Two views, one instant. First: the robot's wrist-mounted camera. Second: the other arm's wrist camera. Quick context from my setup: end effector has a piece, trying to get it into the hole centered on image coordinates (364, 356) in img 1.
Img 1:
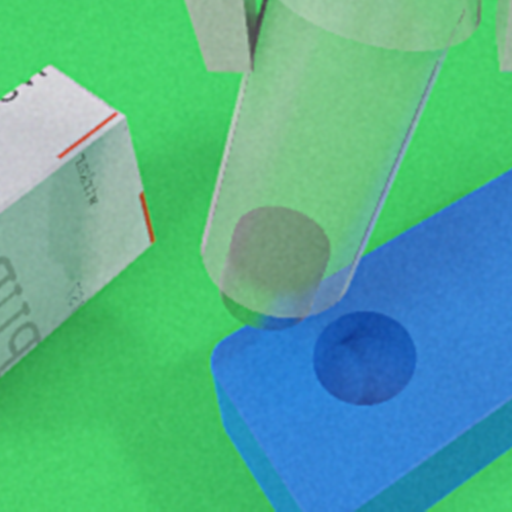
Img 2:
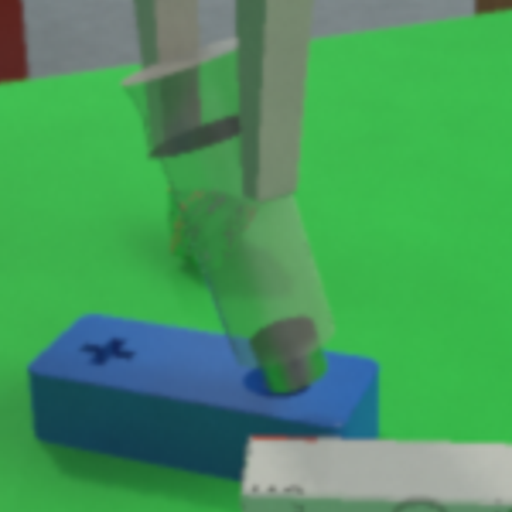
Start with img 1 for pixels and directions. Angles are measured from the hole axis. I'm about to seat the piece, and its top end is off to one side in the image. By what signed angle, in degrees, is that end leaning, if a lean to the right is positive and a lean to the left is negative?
17°
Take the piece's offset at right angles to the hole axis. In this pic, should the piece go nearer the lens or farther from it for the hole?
Nearer
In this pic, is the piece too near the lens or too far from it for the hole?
Too far
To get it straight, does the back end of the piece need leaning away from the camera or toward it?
Toward the camera
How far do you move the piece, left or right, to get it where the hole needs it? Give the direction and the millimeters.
13.1 mm right
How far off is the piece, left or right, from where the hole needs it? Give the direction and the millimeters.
13.1 mm left
